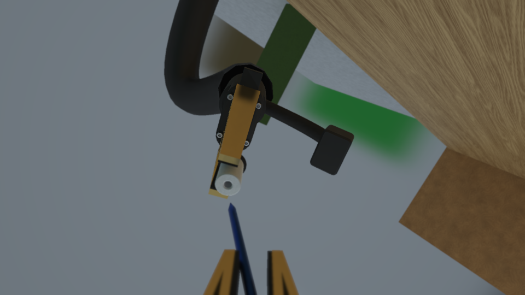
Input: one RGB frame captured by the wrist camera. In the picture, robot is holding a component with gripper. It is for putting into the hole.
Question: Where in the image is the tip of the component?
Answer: (230, 203)

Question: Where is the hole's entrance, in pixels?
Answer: (227, 185)

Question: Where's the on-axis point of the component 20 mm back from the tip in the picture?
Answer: (236, 230)

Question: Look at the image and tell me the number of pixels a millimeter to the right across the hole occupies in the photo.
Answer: 2.0

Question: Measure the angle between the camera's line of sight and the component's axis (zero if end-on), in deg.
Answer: 34

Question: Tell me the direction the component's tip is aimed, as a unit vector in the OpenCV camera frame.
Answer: [-0.22, -0.38, 0.90]

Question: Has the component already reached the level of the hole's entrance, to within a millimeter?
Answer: no

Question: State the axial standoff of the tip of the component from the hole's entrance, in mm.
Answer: 11.2

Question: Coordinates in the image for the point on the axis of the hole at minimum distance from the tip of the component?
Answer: (225, 197)

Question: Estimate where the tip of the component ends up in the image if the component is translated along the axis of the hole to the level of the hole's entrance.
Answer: (233, 190)

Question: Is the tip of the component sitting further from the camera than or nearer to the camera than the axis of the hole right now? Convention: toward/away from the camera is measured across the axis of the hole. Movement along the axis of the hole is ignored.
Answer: further

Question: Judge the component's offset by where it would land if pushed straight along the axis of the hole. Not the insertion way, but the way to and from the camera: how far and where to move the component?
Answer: 2.3 mm closer to the camera

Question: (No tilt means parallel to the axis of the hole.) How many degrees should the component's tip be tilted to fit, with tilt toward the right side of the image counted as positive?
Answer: 13°

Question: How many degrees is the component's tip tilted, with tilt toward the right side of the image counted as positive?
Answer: -13°

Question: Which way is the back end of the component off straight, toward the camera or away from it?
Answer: Toward the camera, by 4°.

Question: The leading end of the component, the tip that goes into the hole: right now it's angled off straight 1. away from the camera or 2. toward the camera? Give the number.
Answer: 1

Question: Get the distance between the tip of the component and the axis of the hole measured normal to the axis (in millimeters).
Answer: 3.8
